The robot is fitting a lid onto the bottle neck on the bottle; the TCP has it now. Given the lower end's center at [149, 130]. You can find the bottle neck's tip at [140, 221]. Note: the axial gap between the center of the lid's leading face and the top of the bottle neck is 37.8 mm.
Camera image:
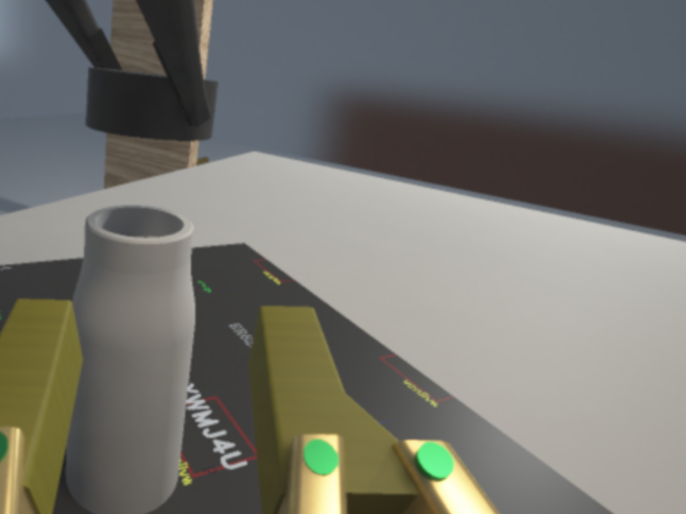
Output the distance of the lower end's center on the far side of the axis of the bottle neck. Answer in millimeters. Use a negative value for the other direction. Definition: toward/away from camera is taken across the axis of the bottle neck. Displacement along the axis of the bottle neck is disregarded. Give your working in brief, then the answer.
Lower end at [149, 130], bottle neck at [140, 221]
Gap along the axis ≈ 37.8 mm
Pushed straight on, it lands at [142, 222]
Its miss has a component of 1.0 px towards the camera
Scale that way ≈ 0.83 px/mm
Offset = 1.0 / 0.83 = 1.2 mm
Final answer: -1.2

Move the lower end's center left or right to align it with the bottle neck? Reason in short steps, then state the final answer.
Lower end at [149, 130], bottle neck at [140, 221]
Gap along the axis ≈ 37.8 mm
Pushed straight on, it lands at [142, 222]
Its miss has a component of 2.8 px right
Scale that way ≈ 2.46 px/mm
Offset = 2.8 / 2.46 = 1.1 mm
Final answer: Left

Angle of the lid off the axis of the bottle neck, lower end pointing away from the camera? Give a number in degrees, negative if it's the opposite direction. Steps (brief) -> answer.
If it were straight, the lid would be seen about 81° from end-on
It's seen about 83° from end-on
Its back end leans 83 - 81 = 2° away from the camera, so its lower end points towards the camera
Final answer: -2

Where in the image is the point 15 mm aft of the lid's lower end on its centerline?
[152, 91]

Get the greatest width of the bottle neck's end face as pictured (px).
104

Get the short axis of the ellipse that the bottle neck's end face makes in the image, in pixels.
35
